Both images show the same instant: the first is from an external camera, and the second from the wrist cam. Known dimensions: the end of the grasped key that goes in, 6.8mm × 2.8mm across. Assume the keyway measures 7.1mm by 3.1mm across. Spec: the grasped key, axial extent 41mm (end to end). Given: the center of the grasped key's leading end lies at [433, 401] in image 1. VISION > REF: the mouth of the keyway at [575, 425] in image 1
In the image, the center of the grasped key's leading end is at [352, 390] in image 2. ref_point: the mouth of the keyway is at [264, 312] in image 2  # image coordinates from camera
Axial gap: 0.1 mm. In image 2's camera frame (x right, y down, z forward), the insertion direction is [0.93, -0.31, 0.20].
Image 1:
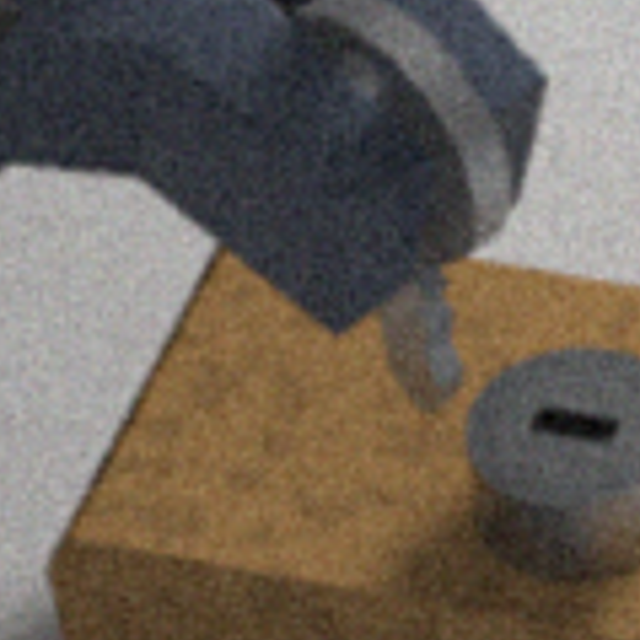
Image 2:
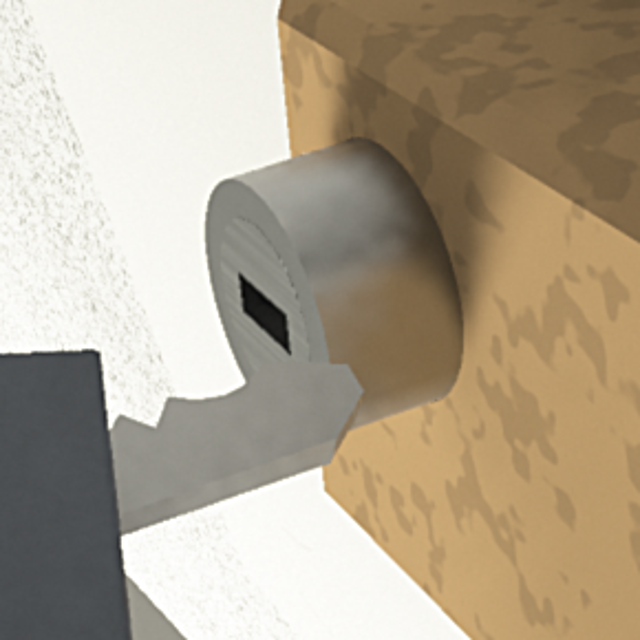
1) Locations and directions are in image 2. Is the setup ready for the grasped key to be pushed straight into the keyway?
No. Turn the grasped key 27° counterclockwise, as seen from its tail end. Shift the grasped key 6.3 mm up in the image and 10.3 mm away from the camera. Then push it straight in.
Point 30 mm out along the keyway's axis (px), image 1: [540, 149]
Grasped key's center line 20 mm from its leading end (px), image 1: [404, 221]
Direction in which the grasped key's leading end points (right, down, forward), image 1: [0.03, 0.67, 0.74]
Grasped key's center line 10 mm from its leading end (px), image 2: [199, 443]
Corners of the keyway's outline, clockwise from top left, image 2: [238, 270], [287, 314], [292, 356], [243, 311]
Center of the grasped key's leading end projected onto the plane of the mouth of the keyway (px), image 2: [354, 390]
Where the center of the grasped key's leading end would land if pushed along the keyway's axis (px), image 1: [433, 403]
